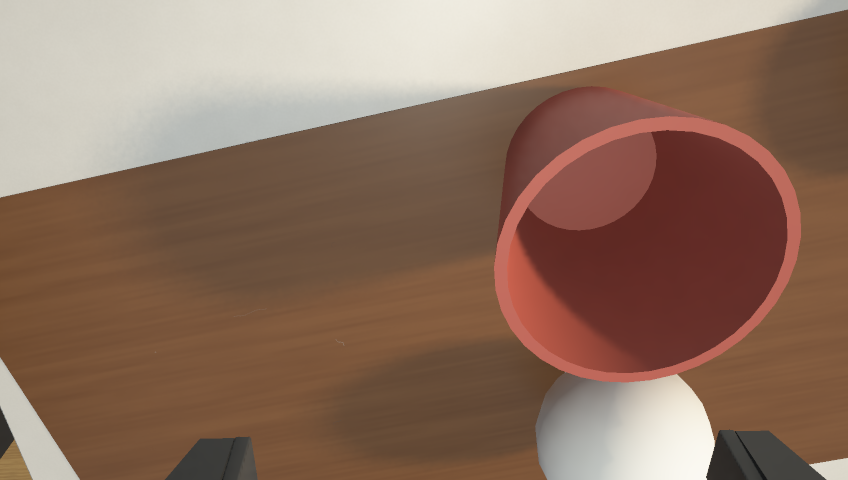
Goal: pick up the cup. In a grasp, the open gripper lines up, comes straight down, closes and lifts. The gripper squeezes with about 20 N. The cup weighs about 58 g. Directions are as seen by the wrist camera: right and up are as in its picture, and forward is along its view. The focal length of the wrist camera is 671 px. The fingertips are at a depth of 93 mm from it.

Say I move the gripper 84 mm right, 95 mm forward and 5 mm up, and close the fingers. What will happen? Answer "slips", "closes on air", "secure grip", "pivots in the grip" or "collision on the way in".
closes on air

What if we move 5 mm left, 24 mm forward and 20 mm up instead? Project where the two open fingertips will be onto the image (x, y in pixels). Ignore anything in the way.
[263, 298] and [624, 294]
